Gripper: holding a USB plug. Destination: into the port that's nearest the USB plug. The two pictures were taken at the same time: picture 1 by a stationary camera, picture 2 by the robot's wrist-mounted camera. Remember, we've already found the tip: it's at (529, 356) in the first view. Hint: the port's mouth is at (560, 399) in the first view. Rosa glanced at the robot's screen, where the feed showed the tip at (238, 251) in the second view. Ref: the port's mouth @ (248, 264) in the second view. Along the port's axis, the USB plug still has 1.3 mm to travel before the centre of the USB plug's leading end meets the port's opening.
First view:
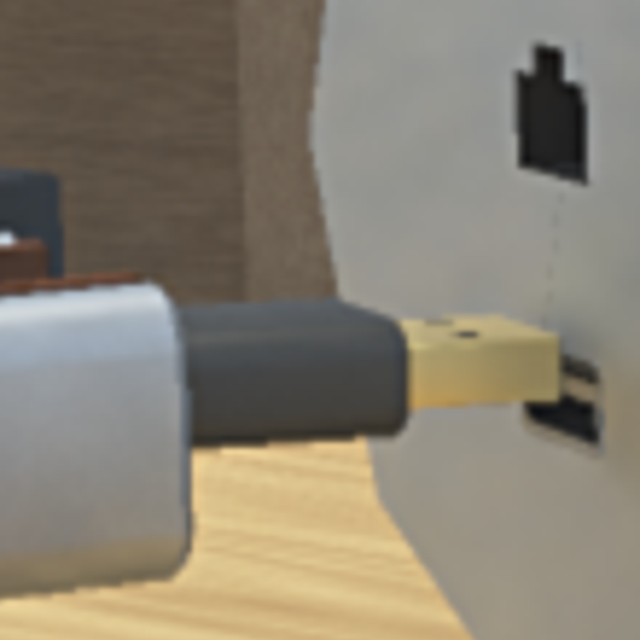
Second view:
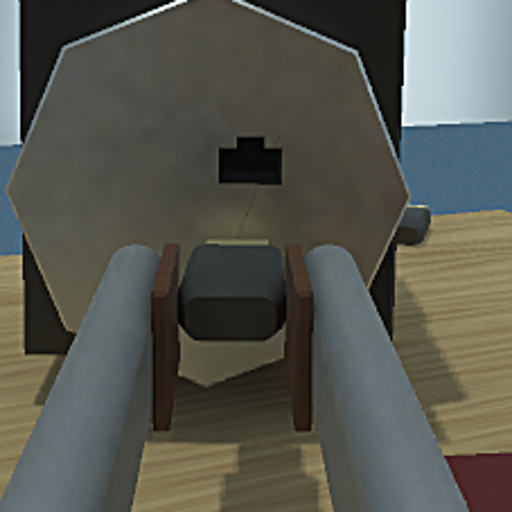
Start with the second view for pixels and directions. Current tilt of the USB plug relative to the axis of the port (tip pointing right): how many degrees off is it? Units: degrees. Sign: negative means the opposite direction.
+2
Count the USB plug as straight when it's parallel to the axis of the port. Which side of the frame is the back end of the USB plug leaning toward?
Left
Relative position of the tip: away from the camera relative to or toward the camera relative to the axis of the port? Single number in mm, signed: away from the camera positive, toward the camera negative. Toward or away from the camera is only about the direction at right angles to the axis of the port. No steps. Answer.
-3
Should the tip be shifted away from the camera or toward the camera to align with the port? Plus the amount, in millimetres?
away, 3 mm
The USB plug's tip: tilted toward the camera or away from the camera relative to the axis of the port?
away
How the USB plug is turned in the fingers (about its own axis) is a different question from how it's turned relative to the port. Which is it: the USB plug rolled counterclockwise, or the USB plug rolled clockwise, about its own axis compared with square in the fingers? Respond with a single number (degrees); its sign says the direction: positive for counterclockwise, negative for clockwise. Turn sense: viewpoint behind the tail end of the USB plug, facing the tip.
0
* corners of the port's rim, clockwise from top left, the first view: (523, 352), (596, 378), (599, 447), (526, 419)
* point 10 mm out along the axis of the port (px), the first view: (430, 413)
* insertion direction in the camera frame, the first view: [0.93, -0.06, 0.35]
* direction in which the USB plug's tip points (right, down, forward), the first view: [0.95, -0.02, 0.32]
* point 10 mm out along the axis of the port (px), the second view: (249, 279)
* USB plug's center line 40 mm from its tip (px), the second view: (231, 310)
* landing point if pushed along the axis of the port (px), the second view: (237, 249)
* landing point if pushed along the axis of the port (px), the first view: (546, 355)
